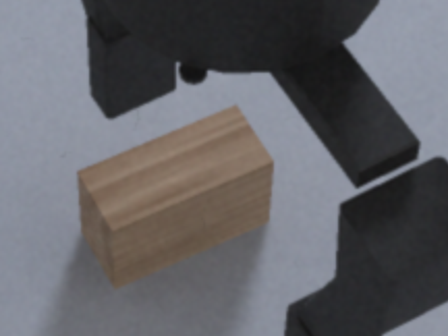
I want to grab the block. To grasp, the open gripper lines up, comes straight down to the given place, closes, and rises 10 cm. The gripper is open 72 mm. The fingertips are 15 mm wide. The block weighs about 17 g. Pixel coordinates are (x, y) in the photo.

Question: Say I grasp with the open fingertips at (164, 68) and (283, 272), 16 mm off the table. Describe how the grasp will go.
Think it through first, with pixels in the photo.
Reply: Way in: clear.
The fingers overlap it by 13 mm from their tips.
Width at the pads: 20 mm
Once gripped, the pads press on it head-on.
Weight: about 17 g
Center of mass: (175, 197), 15 mm horizontally from the middle of where it's gripped
The pads can hold that.
Answer: It's held firmly, and lifts cleanly.
